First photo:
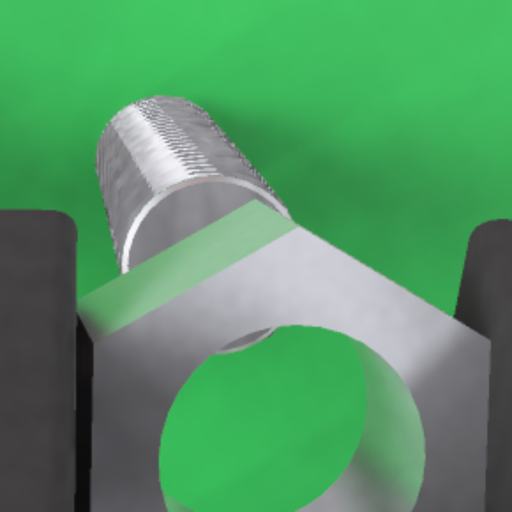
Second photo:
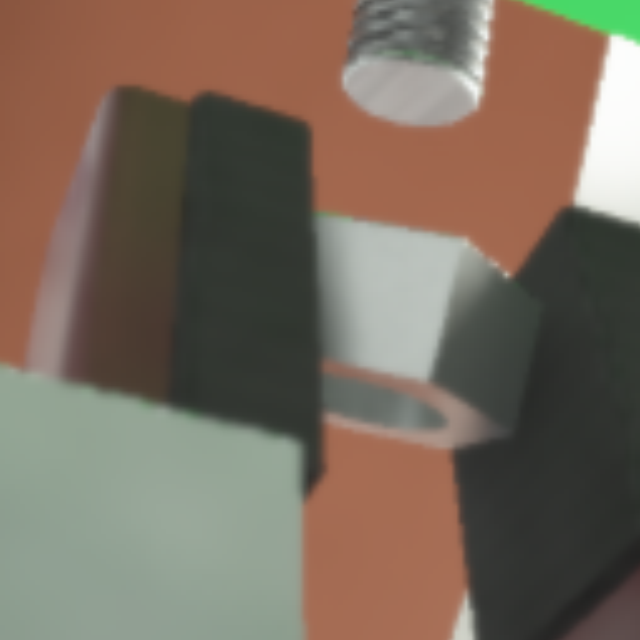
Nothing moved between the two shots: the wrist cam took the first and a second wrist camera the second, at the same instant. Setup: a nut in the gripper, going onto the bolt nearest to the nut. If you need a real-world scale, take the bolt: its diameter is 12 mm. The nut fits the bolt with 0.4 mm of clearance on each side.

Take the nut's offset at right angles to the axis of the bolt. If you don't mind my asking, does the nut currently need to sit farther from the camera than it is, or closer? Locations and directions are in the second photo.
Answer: farther

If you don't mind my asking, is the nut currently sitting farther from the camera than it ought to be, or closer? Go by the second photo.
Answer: closer

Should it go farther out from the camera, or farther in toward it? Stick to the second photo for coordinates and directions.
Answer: Farther out from the camera, 3.7 mm.

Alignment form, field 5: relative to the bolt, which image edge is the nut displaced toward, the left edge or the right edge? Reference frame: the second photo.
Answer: Right edge

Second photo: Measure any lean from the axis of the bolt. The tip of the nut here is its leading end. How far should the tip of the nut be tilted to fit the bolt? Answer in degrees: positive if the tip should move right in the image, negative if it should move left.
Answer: -5.0°

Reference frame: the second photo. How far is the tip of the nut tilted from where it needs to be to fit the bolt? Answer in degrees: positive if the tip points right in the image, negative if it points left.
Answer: +5.0°
